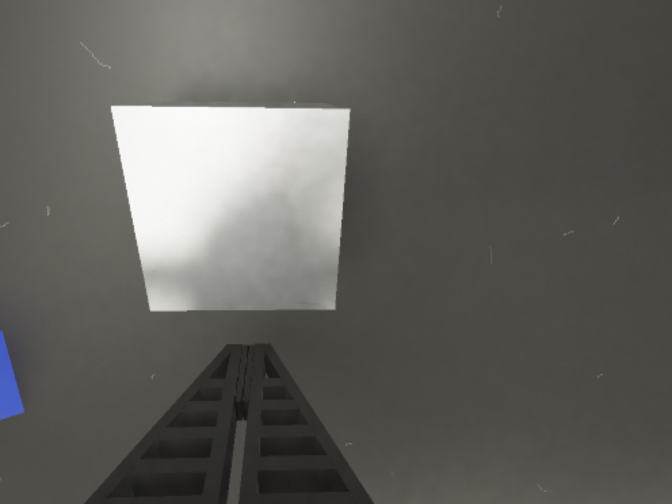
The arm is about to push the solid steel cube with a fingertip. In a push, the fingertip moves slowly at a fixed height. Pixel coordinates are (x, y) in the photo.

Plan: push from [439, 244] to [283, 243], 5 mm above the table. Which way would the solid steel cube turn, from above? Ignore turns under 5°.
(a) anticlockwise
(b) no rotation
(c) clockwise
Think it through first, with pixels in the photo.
In the photo, it goes mostly left.
The center of mass is at [246, 195]. Projected to the push's height, it's at [251, 181].
The push's line passes below the center of mass.
Pushing left, below the center of mass, turns it clockwise.
Answer: c
